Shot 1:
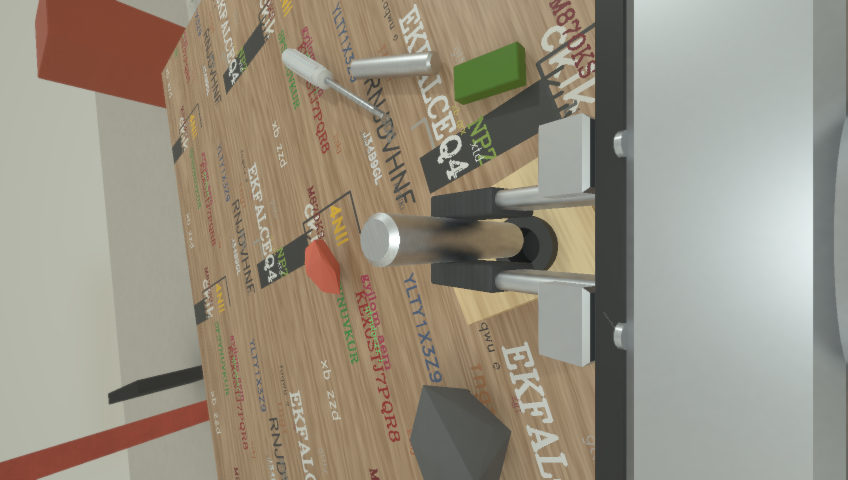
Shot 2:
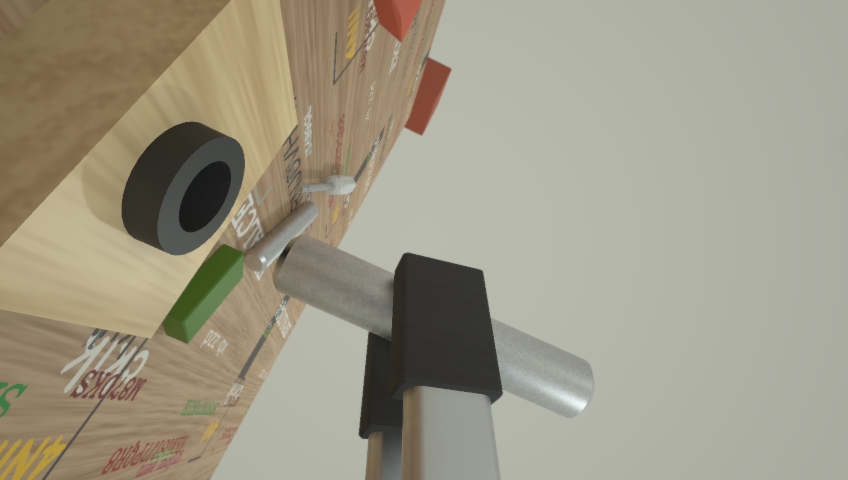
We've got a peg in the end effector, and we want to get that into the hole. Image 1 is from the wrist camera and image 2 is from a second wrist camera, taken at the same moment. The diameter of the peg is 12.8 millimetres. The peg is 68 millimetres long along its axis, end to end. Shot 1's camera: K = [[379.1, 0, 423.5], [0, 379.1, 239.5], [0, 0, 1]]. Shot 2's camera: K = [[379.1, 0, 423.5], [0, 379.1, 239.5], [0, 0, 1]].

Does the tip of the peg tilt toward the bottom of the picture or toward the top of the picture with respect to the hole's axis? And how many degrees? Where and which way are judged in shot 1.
0°
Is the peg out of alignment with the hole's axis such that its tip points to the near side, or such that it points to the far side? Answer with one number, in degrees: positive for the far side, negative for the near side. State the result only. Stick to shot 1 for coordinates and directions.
0
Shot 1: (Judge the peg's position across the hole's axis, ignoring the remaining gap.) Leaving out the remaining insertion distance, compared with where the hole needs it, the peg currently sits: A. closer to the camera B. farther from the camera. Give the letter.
A
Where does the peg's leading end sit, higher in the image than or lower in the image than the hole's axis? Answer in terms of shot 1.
higher
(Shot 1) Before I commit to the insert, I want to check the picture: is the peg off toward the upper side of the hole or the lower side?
It's off toward the upper side in the picture.
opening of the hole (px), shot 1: (521, 246)
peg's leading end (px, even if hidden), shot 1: (509, 239)
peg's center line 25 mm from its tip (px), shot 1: (473, 239)
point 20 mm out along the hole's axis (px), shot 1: (498, 246)
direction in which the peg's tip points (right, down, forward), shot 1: [0.63, 0.00, 0.78]
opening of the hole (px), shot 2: (206, 197)
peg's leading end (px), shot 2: (285, 259)
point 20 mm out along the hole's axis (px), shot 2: (297, 238)
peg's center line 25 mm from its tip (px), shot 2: (396, 308)
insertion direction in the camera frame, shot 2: [-0.90, -0.42, -0.06]
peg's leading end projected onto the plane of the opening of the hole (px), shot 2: (193, 217)
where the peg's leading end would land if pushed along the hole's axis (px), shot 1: (530, 240)
